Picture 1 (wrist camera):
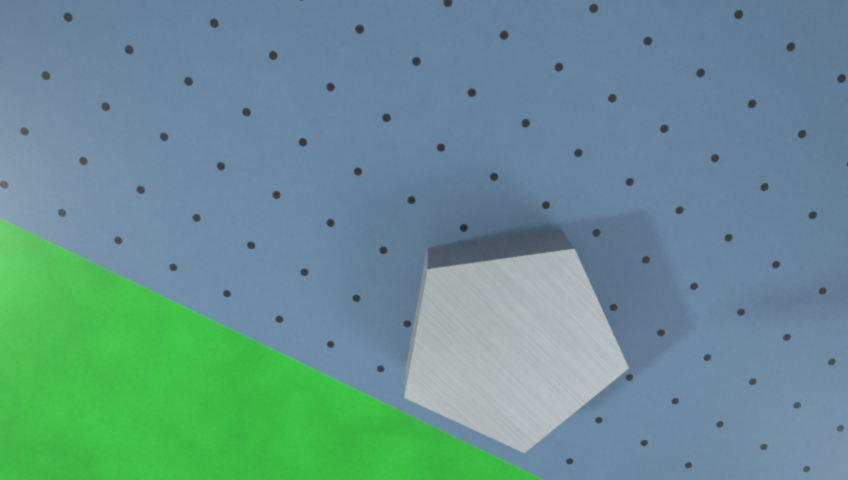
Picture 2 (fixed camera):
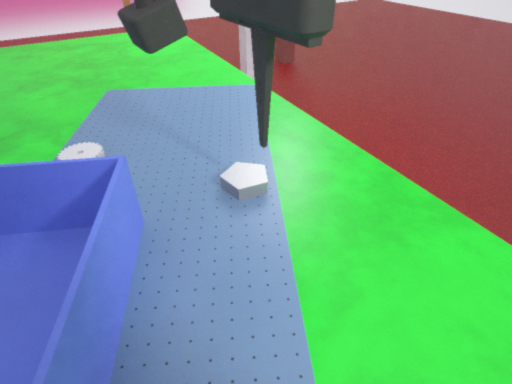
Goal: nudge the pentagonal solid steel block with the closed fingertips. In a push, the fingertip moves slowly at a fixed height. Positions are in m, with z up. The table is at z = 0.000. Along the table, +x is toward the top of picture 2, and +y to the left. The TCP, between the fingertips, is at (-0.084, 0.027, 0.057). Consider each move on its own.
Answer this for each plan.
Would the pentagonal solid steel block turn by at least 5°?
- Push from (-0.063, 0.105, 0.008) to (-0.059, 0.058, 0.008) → Yes
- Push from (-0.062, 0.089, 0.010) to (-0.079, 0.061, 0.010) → Yes
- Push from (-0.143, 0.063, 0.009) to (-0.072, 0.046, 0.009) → No
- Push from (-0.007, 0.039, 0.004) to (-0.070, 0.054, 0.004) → Yes
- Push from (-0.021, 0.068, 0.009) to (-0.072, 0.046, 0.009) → No
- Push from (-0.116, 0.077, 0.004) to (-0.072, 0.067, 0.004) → Yes
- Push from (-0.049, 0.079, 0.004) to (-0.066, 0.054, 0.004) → No
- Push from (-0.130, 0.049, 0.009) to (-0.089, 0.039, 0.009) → Yes
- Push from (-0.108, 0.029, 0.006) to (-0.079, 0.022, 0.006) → Yes
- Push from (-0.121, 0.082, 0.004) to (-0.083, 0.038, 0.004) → Yes
